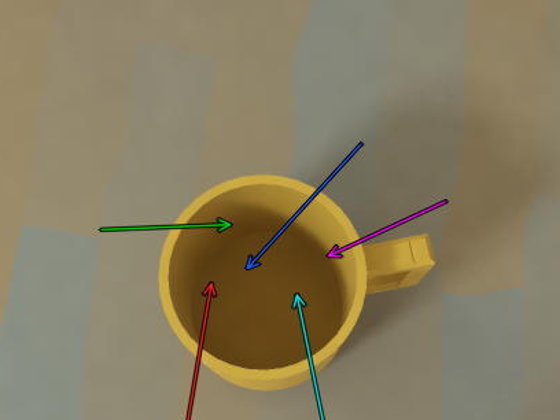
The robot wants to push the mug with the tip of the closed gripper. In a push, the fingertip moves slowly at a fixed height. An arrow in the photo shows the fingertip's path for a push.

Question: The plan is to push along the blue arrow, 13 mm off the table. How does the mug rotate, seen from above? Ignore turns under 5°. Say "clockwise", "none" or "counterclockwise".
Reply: counterclockwise
